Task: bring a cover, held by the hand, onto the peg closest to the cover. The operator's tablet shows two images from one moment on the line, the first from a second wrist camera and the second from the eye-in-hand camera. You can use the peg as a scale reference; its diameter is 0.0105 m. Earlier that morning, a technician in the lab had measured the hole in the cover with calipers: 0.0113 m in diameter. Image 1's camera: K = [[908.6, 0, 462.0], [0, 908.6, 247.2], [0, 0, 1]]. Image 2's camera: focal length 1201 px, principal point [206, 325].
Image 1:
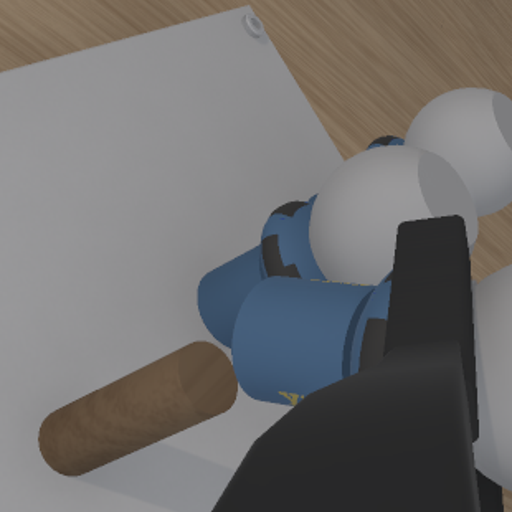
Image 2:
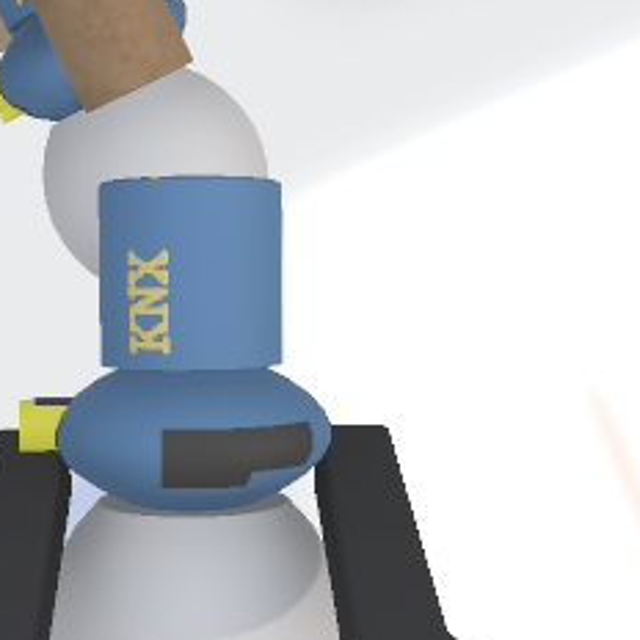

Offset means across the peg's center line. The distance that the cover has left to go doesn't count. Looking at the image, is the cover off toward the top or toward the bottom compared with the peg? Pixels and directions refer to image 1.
It's off toward the top of the image.

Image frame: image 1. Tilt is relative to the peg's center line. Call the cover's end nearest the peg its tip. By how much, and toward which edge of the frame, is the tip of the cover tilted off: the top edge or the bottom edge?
26.8° toward the top edge

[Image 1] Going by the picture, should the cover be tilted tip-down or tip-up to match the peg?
tip-down

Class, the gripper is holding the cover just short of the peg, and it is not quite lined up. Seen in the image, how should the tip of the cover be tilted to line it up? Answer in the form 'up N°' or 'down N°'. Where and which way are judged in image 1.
down 26.8°

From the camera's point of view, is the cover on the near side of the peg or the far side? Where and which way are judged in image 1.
The far side.

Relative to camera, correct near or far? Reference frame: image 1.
Near
